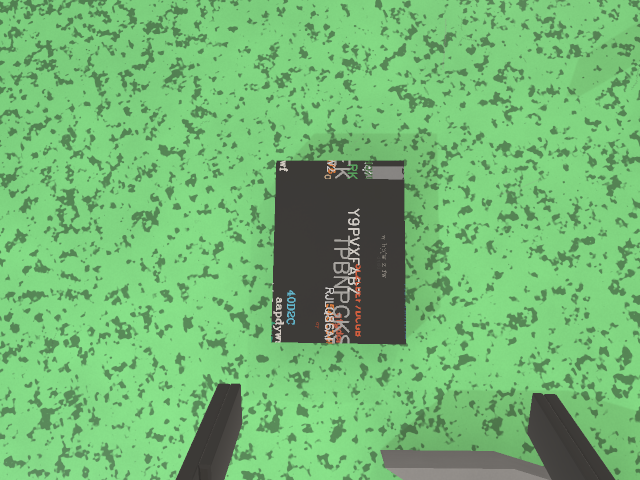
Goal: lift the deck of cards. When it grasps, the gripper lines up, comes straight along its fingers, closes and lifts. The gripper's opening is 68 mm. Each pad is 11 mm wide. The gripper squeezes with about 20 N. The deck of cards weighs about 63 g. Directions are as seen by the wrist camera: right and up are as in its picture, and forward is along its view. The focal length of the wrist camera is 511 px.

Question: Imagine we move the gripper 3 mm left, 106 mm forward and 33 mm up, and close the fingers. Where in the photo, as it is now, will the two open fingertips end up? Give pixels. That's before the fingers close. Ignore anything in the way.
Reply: (271, 254) and (424, 257)

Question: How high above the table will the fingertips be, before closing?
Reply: 15 mm

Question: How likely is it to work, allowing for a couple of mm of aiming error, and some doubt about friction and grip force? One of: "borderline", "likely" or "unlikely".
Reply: borderline

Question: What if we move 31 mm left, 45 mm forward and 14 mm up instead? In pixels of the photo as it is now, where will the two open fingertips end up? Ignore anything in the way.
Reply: (167, 318) and (374, 323)

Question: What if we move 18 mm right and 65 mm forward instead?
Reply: (317, 346) and (504, 351)

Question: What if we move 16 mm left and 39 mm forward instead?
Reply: (210, 363) and (426, 370)

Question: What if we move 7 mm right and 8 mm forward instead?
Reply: (274, 393) and (545, 402)

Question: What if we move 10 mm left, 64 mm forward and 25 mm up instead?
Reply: (241, 278) and (429, 283)

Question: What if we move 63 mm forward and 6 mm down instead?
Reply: (268, 364) and (457, 370)
